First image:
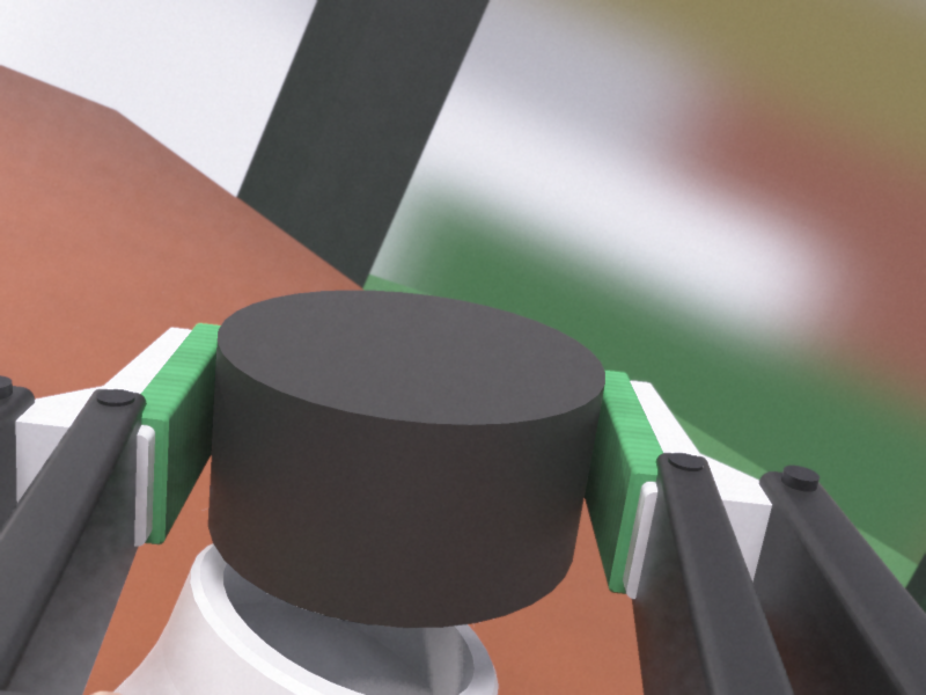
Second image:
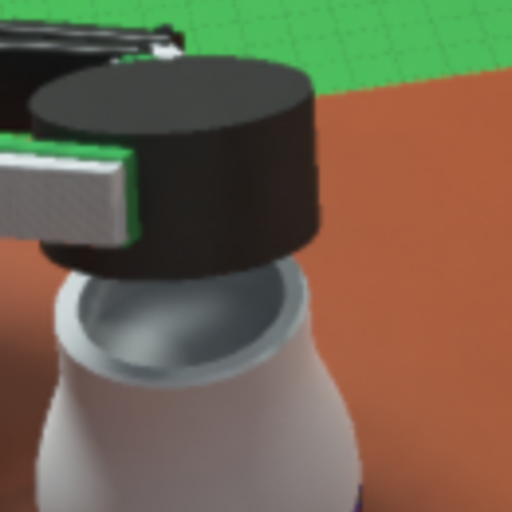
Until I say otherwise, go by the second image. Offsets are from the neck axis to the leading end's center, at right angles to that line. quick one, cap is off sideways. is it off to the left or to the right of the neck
to the right
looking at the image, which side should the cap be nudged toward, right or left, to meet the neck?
left
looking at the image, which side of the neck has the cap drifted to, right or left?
right
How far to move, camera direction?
0.6 mm away from the camera.
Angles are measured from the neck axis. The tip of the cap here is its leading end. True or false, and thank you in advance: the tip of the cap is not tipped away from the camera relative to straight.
True
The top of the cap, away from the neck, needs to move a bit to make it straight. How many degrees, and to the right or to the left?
2° to the left
